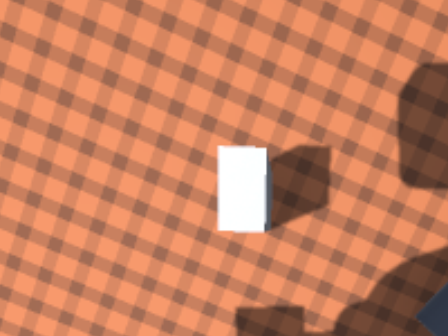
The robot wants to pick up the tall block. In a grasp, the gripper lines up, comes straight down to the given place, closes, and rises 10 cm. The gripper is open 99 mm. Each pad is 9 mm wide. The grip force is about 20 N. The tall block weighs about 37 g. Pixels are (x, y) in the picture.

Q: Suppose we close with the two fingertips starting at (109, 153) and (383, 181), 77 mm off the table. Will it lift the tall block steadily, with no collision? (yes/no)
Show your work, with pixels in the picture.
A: Way in: clear.
The fingers overlap it by 32 mm from their tips.
Width at the pads: 14 mm
Once gripped, the pads press on it head-on.
Weight: about 37 g
Center of mass: (250, 197), 10 mm horizontally from the middle of where it's gripped
The pads can hold that.
Answer: yes
